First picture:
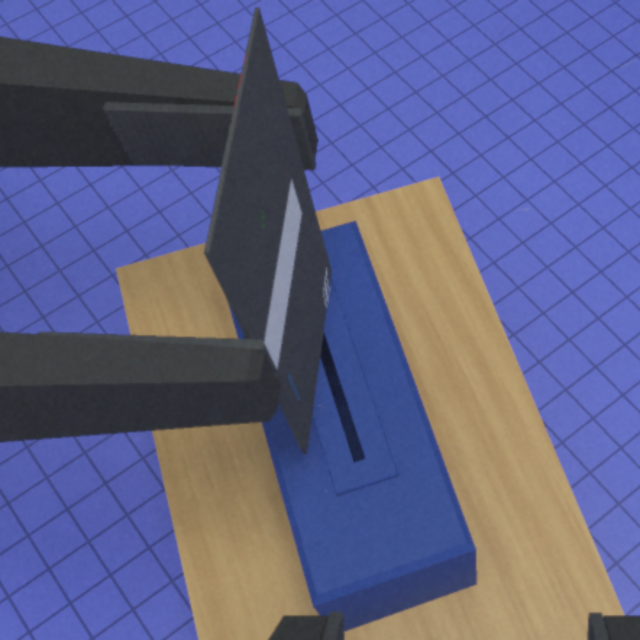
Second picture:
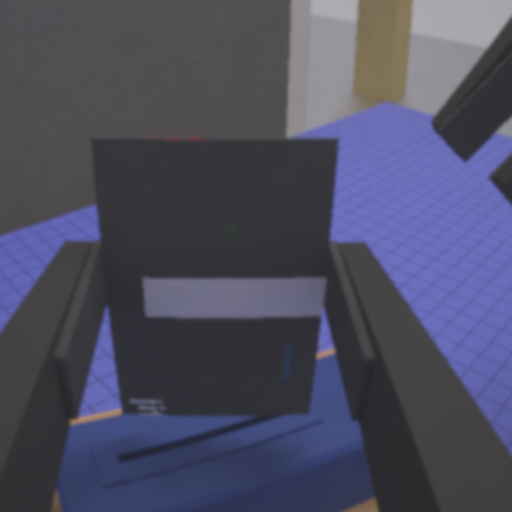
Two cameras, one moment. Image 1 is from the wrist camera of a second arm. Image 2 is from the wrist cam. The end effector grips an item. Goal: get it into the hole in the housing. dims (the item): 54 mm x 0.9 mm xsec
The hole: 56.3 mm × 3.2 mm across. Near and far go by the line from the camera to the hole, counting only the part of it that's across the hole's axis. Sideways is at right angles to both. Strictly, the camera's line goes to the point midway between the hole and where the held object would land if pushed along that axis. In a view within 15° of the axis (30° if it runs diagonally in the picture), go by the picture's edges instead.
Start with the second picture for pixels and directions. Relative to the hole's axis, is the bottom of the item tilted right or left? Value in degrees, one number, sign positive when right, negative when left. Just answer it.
0.0
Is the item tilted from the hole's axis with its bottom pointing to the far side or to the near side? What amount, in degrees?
0.0°
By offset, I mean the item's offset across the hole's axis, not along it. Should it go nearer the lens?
No
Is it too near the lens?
Yes
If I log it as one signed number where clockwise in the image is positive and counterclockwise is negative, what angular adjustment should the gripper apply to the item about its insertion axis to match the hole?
-22.3°
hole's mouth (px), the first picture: (330, 370)
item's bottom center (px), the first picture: (318, 358)
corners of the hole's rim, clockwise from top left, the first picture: (298, 288), (309, 285), (365, 458), (353, 462)
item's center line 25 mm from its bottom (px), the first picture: (300, 307)
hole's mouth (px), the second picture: (208, 435)
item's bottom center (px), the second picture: (215, 415)
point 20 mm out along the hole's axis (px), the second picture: (207, 390)
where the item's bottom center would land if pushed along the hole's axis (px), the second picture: (215, 438)
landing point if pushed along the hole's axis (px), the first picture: (325, 376)
